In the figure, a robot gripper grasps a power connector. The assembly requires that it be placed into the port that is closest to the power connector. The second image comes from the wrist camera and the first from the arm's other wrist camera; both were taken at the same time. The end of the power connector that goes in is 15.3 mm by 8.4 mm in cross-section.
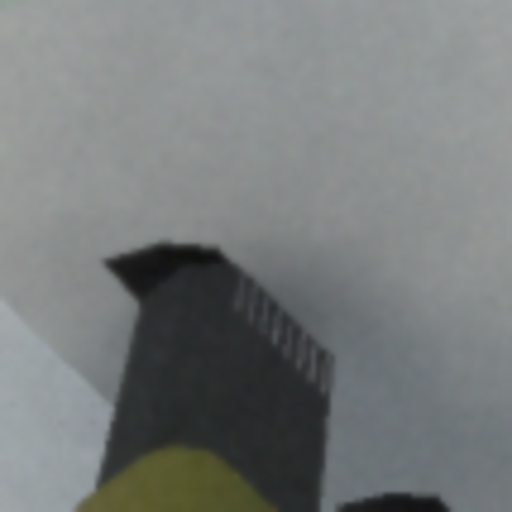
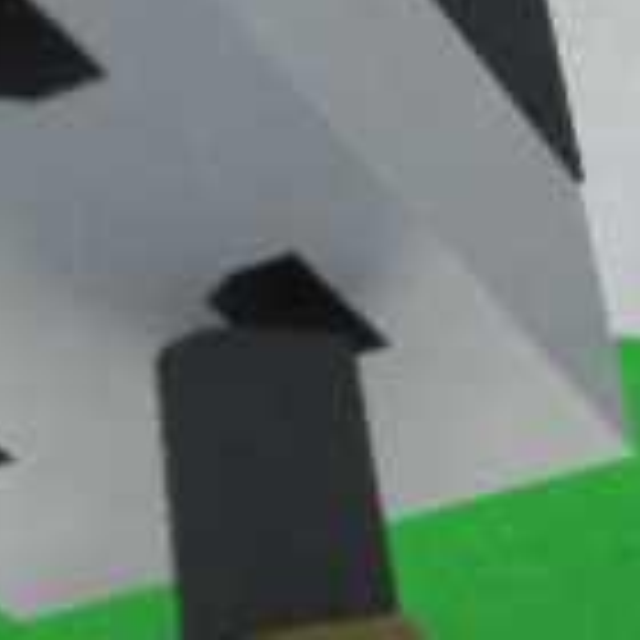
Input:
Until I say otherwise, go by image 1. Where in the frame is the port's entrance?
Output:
(201, 300)
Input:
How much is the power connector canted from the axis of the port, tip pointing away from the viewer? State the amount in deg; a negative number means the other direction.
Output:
15
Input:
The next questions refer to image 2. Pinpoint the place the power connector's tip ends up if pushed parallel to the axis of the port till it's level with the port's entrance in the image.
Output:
(243, 314)
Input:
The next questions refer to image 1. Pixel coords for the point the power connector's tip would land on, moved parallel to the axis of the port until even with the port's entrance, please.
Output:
(247, 305)
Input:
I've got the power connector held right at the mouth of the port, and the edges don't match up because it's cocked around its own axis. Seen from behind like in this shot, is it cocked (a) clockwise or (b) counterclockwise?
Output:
b
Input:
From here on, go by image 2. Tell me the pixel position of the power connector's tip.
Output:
(243, 345)
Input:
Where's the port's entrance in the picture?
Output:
(292, 316)
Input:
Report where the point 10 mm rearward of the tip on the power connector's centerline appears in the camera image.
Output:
(263, 502)
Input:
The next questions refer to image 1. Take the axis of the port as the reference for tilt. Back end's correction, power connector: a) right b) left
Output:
a
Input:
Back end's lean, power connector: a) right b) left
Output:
b
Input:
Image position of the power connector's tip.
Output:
(247, 335)
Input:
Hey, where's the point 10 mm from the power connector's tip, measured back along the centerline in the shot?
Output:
(229, 452)
